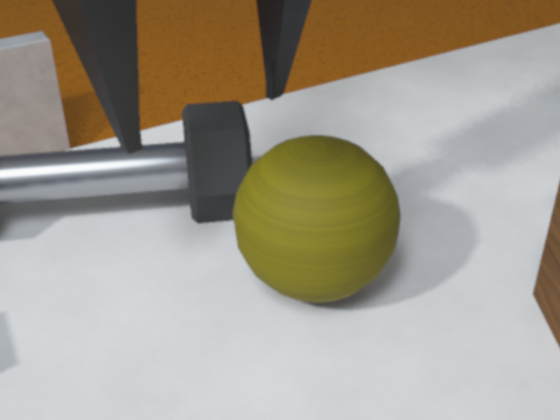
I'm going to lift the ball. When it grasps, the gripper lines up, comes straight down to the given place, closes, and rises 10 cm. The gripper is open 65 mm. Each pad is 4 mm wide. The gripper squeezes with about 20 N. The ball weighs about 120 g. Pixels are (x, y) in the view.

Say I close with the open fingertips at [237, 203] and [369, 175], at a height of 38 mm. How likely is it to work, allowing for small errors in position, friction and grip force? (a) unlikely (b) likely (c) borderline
c
